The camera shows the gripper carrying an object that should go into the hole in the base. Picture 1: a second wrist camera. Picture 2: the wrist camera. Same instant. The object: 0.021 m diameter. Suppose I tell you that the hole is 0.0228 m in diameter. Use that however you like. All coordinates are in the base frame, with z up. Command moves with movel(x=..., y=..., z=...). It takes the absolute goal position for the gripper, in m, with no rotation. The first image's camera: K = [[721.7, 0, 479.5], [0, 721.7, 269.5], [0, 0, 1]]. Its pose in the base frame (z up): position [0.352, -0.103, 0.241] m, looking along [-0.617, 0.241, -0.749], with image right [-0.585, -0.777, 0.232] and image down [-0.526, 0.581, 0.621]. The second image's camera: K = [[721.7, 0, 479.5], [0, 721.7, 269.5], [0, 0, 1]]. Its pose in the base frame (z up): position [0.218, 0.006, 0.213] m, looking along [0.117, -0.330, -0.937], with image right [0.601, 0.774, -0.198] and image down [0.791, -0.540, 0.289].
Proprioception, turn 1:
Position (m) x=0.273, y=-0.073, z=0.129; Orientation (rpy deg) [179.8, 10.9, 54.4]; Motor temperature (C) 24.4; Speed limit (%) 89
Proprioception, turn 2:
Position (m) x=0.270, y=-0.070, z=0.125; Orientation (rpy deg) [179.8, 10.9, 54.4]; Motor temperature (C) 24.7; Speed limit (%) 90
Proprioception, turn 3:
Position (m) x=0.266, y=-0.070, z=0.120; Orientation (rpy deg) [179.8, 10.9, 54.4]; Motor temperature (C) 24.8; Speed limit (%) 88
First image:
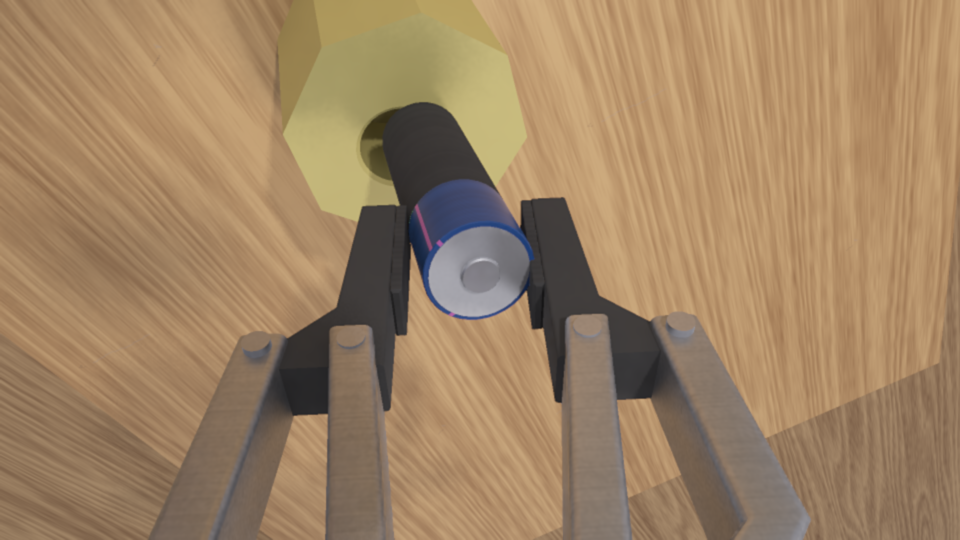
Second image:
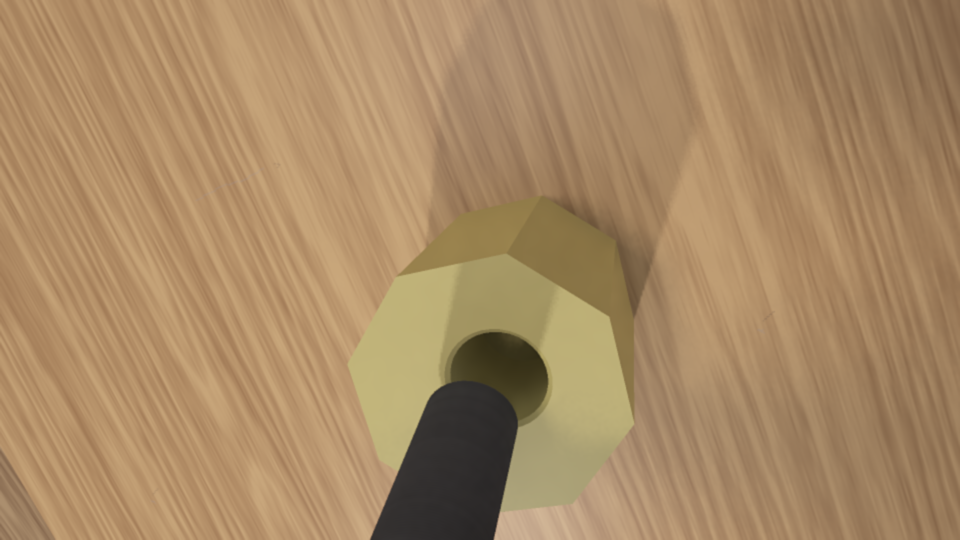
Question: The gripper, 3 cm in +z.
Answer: movel(x=0.266, y=-0.070, z=0.150)

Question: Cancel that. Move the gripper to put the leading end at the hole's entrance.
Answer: movel(x=0.264, y=-0.063, z=0.112)

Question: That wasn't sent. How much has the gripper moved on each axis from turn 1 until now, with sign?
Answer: x=-0.007, y=0.003, z=-0.009
